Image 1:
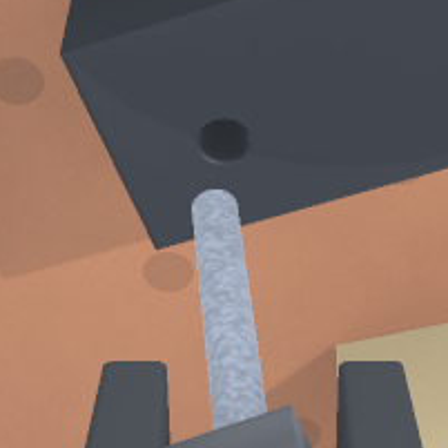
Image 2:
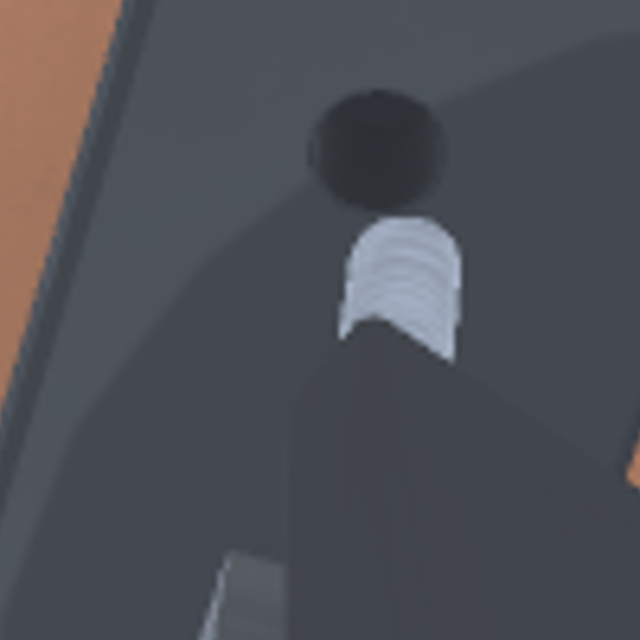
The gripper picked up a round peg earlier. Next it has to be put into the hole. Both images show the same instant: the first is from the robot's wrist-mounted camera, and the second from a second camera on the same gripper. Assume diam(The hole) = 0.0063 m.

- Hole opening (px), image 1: (224, 141)
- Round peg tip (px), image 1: (214, 207)
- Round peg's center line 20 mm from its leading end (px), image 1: (229, 327)
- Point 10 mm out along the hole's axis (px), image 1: (223, 191)
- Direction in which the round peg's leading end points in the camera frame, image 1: [-0.08, -0.53, 0.84]
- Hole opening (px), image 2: (377, 153)
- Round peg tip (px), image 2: (405, 266)
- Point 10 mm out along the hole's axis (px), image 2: (375, 229)
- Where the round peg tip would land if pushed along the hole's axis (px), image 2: (406, 153)
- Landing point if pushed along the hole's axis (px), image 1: (216, 134)

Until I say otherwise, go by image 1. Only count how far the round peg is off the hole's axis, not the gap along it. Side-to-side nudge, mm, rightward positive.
1 mm

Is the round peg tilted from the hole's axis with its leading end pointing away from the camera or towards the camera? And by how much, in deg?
0°

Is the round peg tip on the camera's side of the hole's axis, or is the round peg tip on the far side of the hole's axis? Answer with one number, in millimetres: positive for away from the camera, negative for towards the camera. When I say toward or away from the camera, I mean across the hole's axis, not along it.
-1

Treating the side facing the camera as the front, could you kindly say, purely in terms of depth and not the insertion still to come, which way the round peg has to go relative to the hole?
Toward the back
